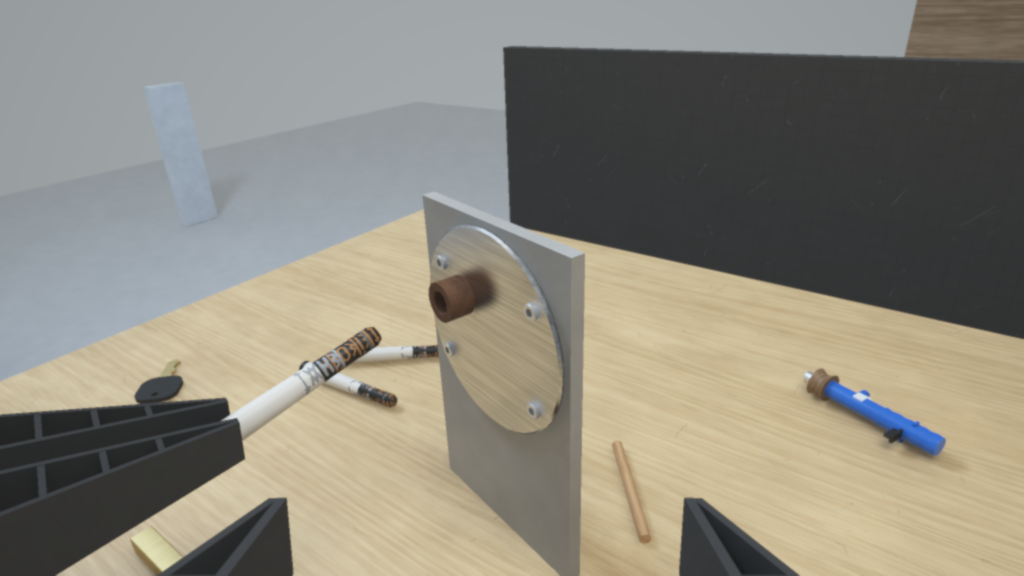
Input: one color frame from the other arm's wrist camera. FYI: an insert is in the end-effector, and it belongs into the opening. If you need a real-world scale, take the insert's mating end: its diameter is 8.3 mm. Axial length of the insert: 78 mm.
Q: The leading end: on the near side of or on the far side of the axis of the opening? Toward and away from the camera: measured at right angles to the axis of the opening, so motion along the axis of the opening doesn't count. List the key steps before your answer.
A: Leading end at (376, 333), opening at (439, 302)
Gap along the axis ≈ 28.3 mm
Pushed straight in, it lands at (439, 310)
Its miss has a component of 2.7 px to the far side
Scale that way ≈ 1.09 px/mm
Offset = 2.7 / 1.09 = 2.5 mm
=> Far side
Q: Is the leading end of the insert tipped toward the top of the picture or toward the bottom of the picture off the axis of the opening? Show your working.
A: Leading end at (376, 333)
50 mm back along its center line: (259, 412)
If it were straight, that would be at (244, 382)
The difference has a component of 33.9 px toward the bottom of the picture
At about 2.92 px/mm, that's 33.9 / 2.92 = 11.6 mm
Its tail end leans asin(11.6 / 50) = 13° that way, so its leading end points toward the top of the picture
=> Up
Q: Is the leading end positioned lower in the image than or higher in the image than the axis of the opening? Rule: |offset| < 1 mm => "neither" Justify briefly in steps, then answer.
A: Leading end at (376, 333), opening at (439, 302)
Gap along the axis ≈ 28.3 mm
Pushed straight in, it lands at (439, 310)
Its miss has a component of 6.8 px toward the bottom of the picture
Scale that way ≈ 2.46 px/mm
Offset = 6.8 / 2.46 = 2.8 mm
=> Lower
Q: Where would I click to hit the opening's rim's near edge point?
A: (444, 300)
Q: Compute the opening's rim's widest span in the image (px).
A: 23 px
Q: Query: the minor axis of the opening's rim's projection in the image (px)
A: 10 px
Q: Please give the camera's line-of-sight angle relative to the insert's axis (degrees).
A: 73°
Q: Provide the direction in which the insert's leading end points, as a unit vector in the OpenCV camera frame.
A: [0.71, -0.51, 0.49]
